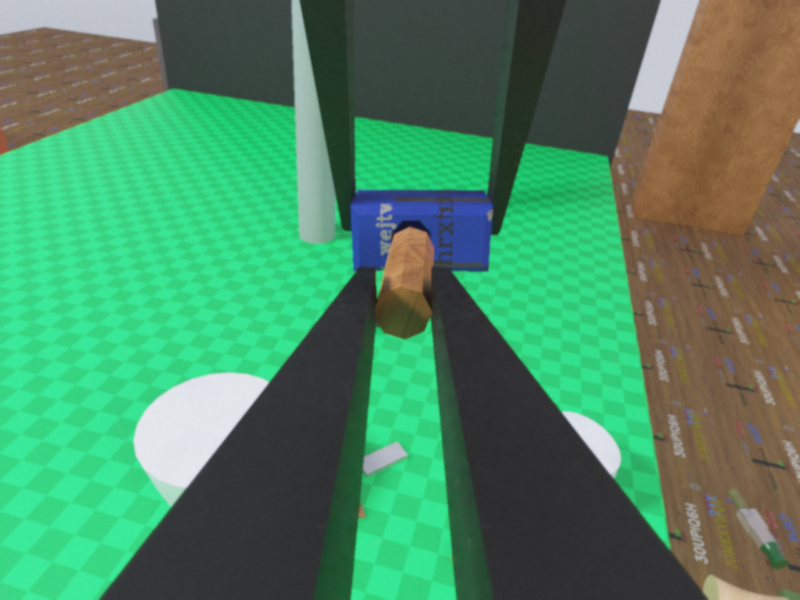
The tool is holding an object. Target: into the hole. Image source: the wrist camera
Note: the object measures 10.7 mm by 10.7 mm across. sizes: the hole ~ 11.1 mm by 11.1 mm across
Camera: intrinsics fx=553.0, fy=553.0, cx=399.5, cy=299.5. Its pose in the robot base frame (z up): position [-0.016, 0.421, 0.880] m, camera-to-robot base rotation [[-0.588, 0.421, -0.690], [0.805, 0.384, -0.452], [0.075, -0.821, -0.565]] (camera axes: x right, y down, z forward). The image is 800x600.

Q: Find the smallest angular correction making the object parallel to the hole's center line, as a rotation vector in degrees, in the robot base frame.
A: [0, -1, 2]
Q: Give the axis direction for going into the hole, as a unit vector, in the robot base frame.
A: [-0.81, -0.55, -0.20]
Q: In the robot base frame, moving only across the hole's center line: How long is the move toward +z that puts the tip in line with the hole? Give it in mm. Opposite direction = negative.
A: -1.6
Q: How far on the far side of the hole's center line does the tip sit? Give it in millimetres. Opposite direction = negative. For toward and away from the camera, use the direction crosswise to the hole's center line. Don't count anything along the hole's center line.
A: -1.6
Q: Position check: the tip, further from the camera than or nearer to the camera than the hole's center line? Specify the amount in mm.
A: 1.6 mm nearer
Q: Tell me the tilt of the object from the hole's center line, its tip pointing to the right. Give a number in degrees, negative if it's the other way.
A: 2
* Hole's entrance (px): [410, 240]
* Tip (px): [411, 248]
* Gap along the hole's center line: 12.6 mm
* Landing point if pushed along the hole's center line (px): [411, 235]
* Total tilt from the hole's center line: 3 degrees
